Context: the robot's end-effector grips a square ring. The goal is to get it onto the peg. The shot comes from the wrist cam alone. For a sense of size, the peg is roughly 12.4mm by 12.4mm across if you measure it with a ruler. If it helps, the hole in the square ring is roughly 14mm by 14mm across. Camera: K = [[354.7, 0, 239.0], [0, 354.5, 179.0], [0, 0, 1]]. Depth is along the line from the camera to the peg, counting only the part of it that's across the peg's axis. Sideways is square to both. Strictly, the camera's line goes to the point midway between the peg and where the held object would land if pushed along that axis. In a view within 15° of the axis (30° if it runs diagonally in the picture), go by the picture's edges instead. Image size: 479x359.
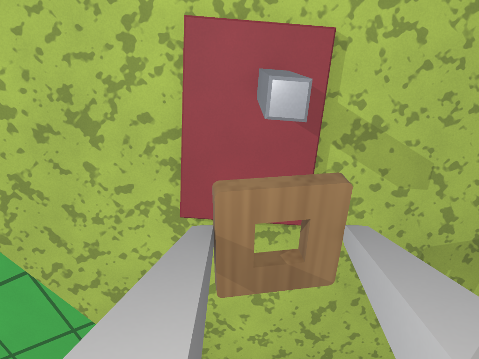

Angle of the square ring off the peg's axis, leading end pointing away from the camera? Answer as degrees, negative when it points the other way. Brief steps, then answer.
Leading end at [275, 230]
10 mm back along its center line: [285, 255]
If it were straight, that would be at [279, 250]
The difference has a component of 7.7 px away from the camera
At about 3.62 px/mm, that's 7.7 / 3.62 = 2.1 mm
Its back end leans asin(2.1 / 10) = 12° that way, so its leading end points toward the camera
Answer: -12
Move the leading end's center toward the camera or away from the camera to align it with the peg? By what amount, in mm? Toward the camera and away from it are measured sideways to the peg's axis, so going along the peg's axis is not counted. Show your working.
Leading end at [275, 230], peg at [288, 99]
Gap along the axis ≈ 18.3 mm
Pushed straight on, it lands at [270, 203]
Its miss has a component of 89.3 px away from the camera
Scale that way ≈ 3.18 px/mm
Offset = 89.3 / 3.18 = 28.1 mm
Answer: toward, 28.1 mm
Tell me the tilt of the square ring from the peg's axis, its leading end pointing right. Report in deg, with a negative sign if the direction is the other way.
-5
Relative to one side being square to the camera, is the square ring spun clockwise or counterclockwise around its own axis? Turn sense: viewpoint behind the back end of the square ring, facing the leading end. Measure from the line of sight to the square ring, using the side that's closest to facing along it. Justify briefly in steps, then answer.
Across its leading end, its midline runs from [213, 236] to [334, 225]
Square to the camera, that would run from [218, 254] to [333, 207]
So it's rolled about 22° clockwise
Answer: clockwise
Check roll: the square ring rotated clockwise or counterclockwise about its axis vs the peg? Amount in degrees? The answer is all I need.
counterclockwise, 4 degrees
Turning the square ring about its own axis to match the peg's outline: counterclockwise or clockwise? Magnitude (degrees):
clockwise, 4 degrees
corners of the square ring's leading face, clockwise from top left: [211, 180], [344, 171], [326, 270], [214, 283]
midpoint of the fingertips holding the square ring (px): [278, 233]
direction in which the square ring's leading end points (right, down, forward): [-0.16, -0.48, 0.86]
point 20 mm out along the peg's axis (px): [299, 110]
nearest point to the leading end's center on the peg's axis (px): [298, 109]
